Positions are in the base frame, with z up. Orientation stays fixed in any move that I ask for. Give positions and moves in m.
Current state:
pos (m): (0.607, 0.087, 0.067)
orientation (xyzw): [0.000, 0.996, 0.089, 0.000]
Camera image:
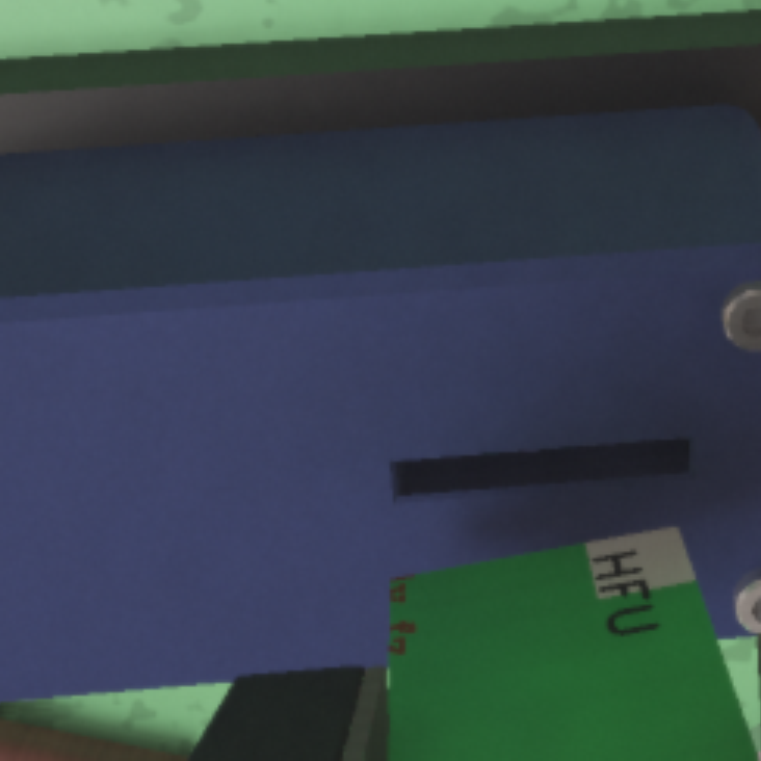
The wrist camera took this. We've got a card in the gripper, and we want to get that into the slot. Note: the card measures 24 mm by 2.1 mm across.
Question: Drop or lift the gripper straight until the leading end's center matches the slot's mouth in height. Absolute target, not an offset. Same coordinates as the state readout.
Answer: (0.607, 0.087, 0.063)
